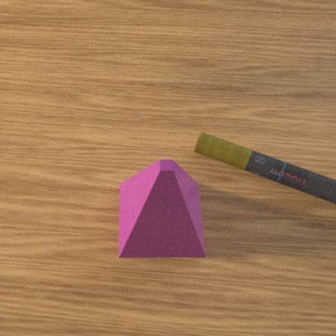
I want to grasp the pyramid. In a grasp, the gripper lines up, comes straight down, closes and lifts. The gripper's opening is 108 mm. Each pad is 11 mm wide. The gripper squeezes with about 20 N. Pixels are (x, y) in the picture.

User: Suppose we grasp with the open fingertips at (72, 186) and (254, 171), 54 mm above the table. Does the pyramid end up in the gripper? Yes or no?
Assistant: Yes
